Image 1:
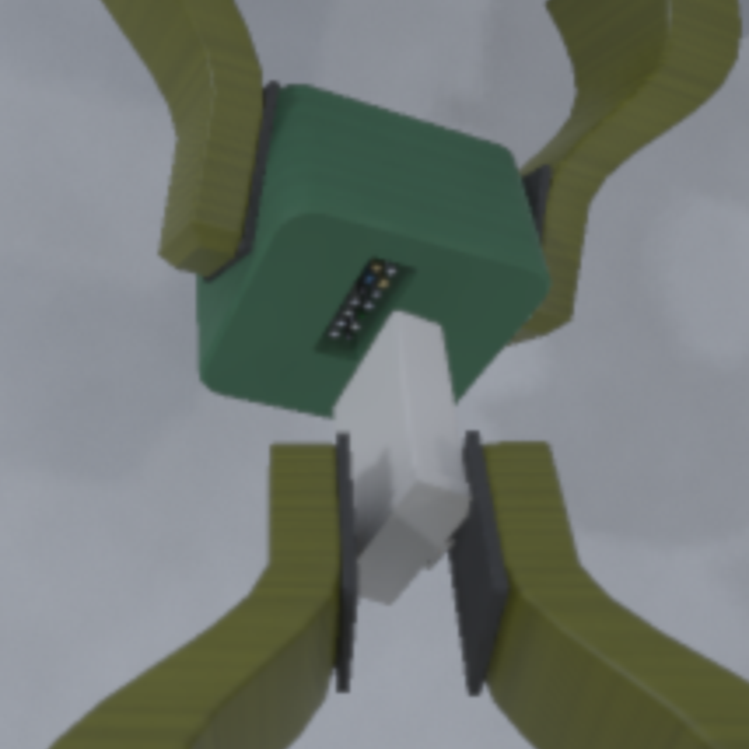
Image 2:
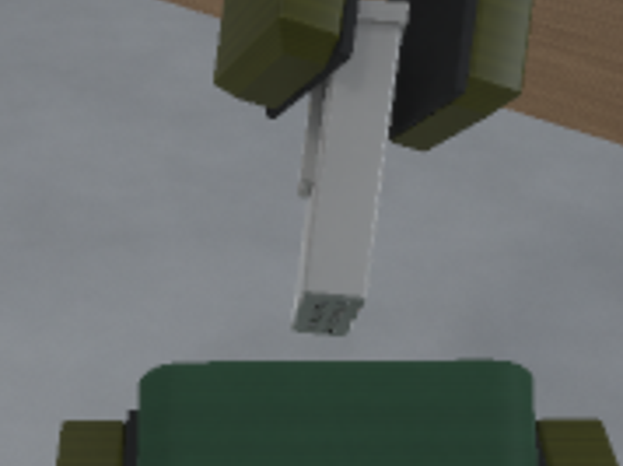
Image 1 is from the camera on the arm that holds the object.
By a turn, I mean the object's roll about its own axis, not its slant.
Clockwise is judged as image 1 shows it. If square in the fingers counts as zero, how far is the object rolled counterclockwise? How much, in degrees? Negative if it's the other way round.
-23
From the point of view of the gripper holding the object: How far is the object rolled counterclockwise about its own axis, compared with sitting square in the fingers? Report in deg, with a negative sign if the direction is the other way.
-23
